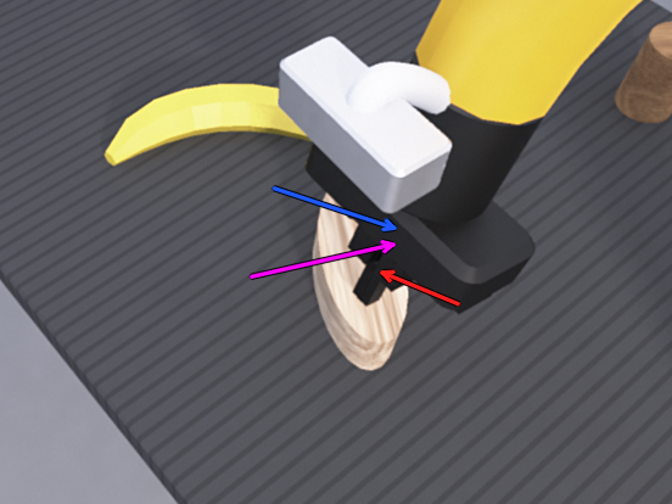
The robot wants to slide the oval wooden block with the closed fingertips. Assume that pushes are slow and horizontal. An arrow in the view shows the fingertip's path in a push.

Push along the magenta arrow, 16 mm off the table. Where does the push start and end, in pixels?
From (251, 276) to (392, 244)

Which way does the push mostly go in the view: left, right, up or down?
right

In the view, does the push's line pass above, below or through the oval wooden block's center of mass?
Above it

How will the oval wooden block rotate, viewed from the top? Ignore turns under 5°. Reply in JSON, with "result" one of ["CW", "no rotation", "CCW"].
{"result": "CW"}
